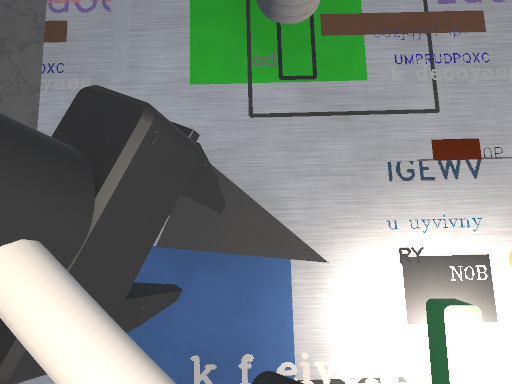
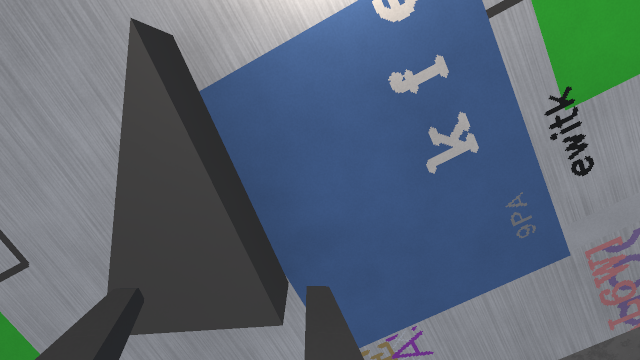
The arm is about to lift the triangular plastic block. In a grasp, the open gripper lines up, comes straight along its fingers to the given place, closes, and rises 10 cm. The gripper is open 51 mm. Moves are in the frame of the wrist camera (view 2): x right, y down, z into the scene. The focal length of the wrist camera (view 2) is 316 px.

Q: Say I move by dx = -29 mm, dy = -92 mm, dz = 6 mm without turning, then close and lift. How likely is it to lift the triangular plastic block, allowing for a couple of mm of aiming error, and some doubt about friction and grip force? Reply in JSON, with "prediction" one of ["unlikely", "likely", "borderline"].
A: {"prediction": "borderline"}

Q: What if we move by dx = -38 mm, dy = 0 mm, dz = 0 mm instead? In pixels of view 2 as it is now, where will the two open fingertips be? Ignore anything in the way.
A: [16, 293] and [183, 291]

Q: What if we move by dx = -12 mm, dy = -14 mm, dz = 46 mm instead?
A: [172, 226] and [284, 225]

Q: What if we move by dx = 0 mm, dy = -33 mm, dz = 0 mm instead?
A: [141, 185] and [306, 184]

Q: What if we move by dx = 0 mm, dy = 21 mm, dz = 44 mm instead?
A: [197, 304] and [310, 303]

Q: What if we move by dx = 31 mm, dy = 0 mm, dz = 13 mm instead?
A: [249, 280] and [395, 278]

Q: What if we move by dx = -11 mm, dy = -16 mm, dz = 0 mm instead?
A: [104, 241] and [269, 240]

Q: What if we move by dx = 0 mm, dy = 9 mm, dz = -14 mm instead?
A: [110, 345] and [303, 343]
